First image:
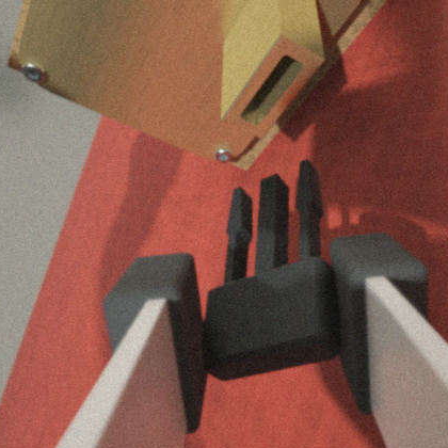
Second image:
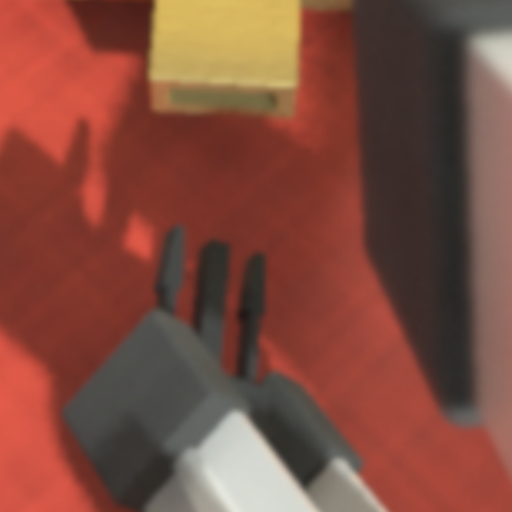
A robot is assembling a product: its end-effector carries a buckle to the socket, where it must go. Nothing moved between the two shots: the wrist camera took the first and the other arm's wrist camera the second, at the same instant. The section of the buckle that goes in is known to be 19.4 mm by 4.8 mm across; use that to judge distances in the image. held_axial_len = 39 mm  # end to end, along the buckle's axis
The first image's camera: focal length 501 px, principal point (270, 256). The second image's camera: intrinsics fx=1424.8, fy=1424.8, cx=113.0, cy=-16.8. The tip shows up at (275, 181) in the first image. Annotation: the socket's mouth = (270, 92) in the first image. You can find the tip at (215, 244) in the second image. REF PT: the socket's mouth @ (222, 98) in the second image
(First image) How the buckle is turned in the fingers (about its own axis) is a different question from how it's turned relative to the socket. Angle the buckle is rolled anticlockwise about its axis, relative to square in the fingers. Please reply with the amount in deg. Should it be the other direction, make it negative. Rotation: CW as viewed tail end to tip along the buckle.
29
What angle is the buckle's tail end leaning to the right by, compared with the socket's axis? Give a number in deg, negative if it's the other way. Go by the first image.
-4
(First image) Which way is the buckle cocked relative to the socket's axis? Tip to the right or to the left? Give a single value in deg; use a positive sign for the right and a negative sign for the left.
4
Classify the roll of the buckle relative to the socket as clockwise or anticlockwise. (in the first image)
Clockwise
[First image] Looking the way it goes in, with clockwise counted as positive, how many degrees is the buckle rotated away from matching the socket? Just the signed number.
+25
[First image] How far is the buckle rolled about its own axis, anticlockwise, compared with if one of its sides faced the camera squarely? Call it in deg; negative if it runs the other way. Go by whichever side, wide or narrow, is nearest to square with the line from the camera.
33
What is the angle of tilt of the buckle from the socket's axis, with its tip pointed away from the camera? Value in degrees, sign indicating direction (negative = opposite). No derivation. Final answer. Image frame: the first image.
0
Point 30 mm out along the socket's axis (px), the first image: (275, 185)
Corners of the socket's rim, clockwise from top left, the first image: (284, 53), (305, 65), (257, 126), (238, 117)
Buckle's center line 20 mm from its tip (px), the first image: (271, 263)
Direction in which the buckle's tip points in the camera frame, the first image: [0.04, -0.82, 0.58]
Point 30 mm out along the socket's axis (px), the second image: (214, 249)
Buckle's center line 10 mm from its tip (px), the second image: (210, 297)
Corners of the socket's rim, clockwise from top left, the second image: (167, 87), (278, 94), (276, 109), (167, 103)
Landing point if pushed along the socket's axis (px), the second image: (222, 98)
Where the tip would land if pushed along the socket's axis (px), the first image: (270, 92)
